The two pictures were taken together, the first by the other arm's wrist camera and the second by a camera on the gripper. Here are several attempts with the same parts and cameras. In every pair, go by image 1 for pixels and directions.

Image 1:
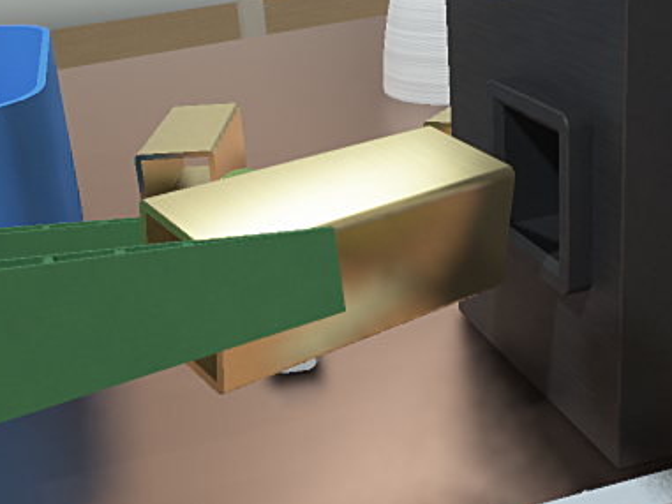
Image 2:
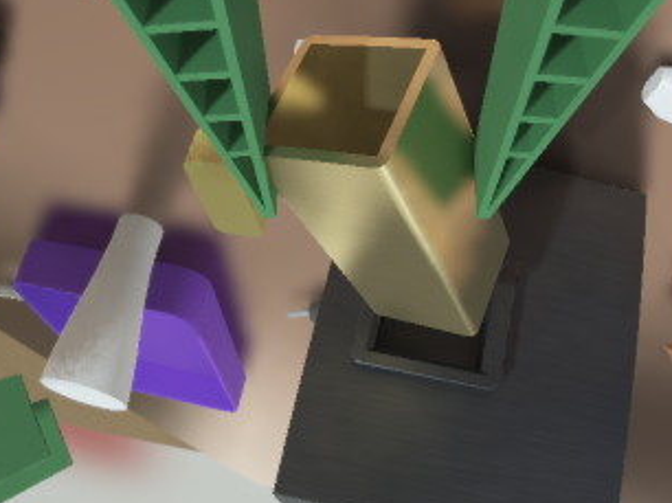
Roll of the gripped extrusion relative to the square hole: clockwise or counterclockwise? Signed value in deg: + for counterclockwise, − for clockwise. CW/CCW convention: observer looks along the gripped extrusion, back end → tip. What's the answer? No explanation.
-9
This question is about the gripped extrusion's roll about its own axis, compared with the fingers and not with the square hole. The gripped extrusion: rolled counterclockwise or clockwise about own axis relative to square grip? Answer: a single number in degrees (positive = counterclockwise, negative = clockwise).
-23
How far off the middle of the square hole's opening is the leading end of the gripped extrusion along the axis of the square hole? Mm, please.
16.3 mm

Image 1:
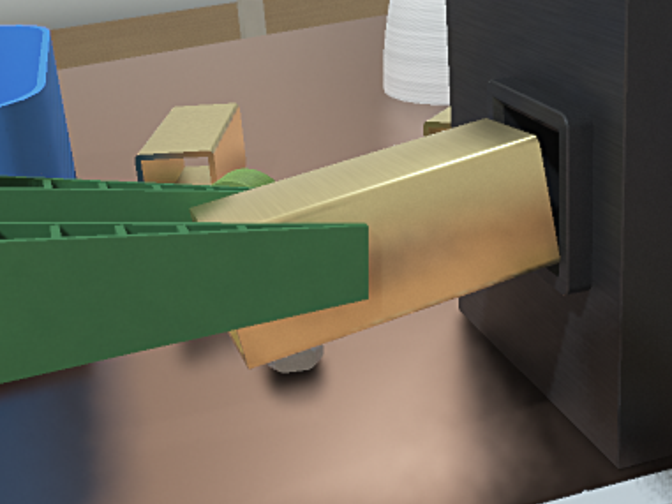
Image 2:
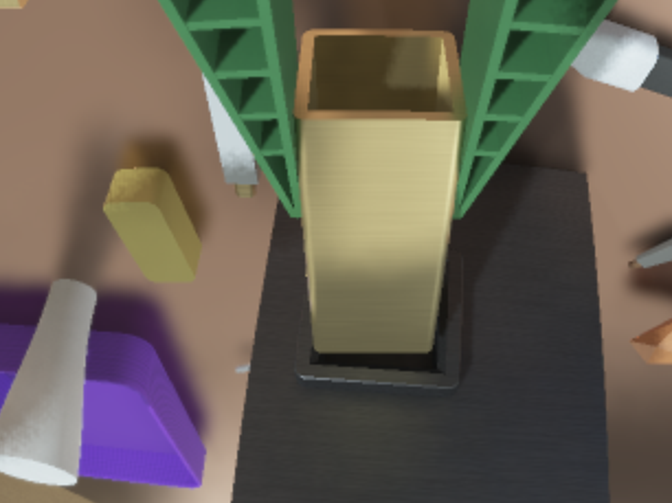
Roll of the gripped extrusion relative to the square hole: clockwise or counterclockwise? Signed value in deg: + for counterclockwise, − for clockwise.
5
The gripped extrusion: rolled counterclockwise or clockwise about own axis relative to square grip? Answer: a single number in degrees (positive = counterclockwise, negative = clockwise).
0
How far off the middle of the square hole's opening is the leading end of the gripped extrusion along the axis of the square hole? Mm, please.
2.2 mm

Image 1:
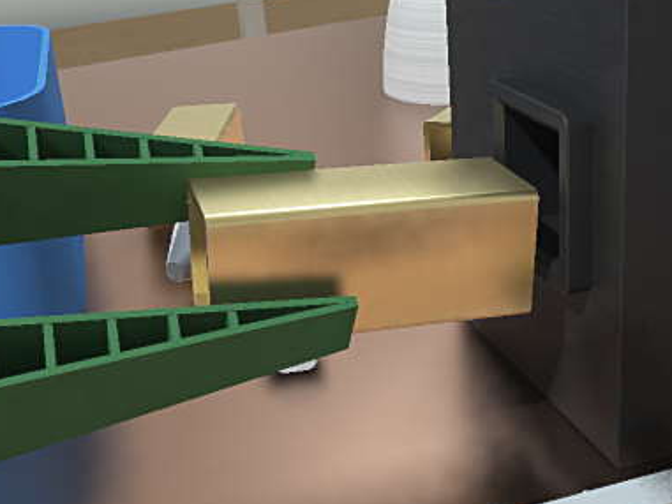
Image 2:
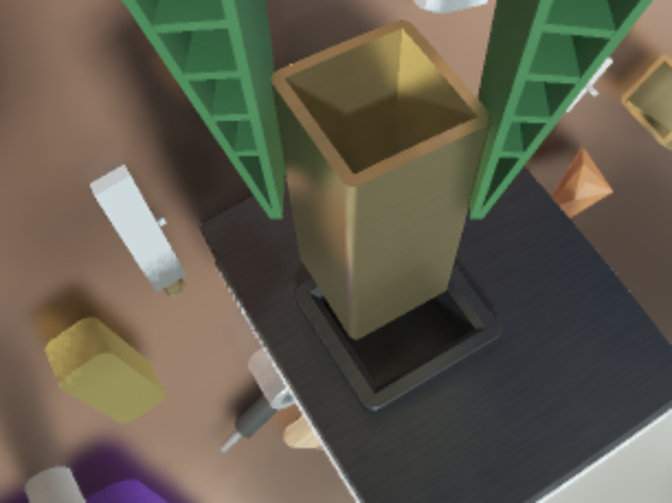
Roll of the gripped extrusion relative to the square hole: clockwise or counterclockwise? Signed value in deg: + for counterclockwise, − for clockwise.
0
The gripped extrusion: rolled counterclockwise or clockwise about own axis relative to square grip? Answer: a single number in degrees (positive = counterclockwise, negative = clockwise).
31
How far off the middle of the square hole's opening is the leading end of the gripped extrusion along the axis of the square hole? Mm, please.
4.5 mm
